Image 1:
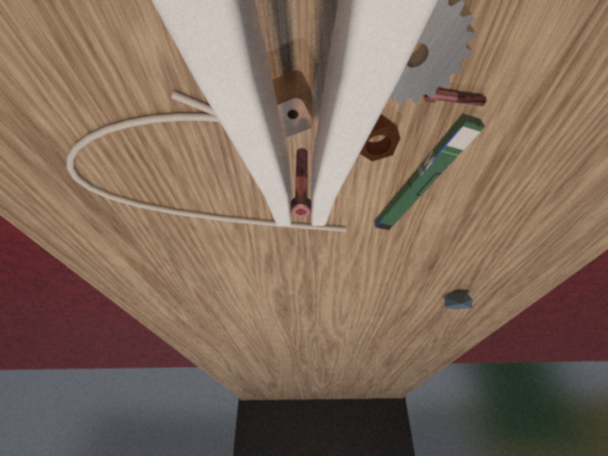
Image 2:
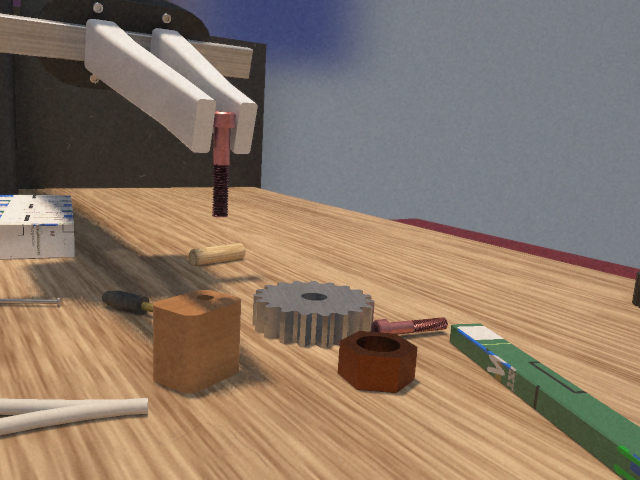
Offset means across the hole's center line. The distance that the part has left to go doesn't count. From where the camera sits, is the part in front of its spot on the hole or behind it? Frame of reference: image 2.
behind
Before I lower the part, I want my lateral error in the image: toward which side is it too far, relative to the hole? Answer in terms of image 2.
The right.
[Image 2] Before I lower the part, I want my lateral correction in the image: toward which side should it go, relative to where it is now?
The left.
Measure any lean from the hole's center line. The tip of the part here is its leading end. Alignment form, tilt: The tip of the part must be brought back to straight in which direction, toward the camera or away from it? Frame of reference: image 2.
The tip must be brought back 2° toward the camera.
